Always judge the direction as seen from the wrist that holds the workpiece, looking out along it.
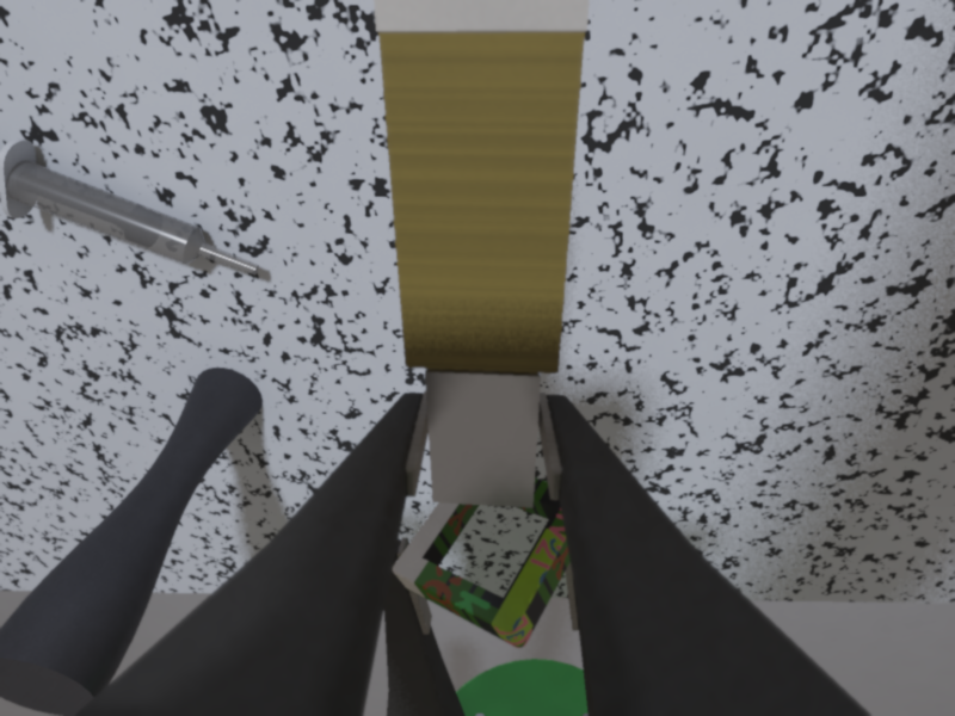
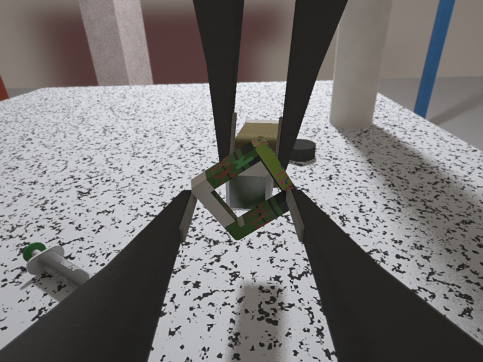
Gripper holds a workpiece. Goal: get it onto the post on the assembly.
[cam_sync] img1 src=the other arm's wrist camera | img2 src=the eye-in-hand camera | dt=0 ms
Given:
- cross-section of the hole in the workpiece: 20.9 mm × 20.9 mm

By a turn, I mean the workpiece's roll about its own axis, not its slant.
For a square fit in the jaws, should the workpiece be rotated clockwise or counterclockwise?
Clockwise
